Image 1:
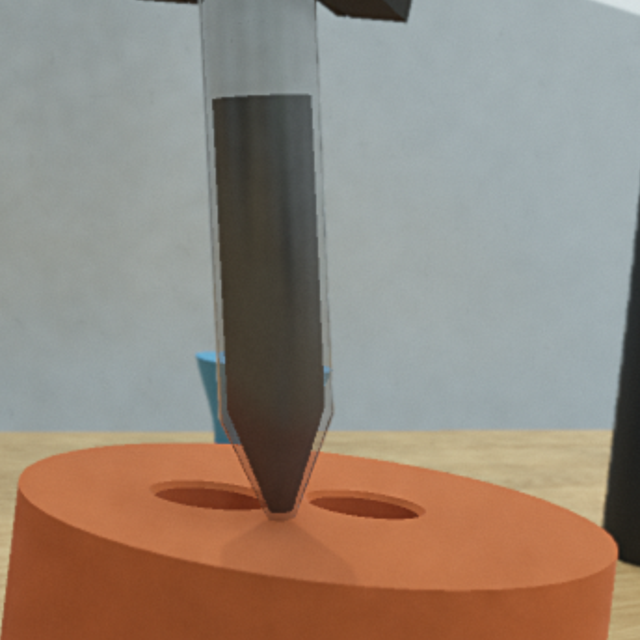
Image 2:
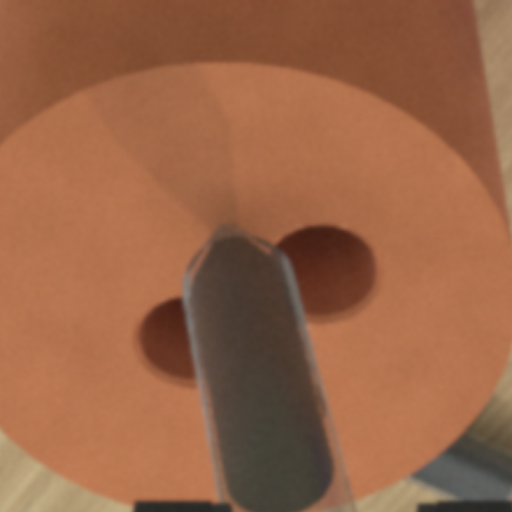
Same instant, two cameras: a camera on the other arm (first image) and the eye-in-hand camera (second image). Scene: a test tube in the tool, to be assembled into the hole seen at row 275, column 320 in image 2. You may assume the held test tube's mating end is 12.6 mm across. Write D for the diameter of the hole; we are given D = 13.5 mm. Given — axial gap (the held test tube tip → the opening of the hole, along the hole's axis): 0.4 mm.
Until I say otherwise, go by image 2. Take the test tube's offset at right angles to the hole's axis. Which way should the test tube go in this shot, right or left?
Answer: It should go right.

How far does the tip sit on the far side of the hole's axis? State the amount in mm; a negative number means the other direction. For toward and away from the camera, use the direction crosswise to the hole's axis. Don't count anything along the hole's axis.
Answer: -6.2

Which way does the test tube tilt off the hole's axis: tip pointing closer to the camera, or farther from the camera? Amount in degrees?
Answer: Farther, 7 degrees
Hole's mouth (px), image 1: [212, 494]
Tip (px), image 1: [281, 517]
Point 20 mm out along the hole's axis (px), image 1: [232, 325]
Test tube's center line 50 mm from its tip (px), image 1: [260, 58]
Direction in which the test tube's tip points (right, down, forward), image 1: [0.04, 1.00, 0.08]
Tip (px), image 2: [227, 234]
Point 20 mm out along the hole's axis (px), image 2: [324, 386]
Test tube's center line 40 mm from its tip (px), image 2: [271, 438]
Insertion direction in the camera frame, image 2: [-0.02, -0.74, 0.67]
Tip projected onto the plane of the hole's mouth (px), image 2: [227, 232]
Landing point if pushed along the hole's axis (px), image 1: [280, 520]

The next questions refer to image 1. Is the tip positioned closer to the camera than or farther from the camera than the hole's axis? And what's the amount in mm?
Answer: Closer, 9.7 mm

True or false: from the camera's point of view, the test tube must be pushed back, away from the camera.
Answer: True
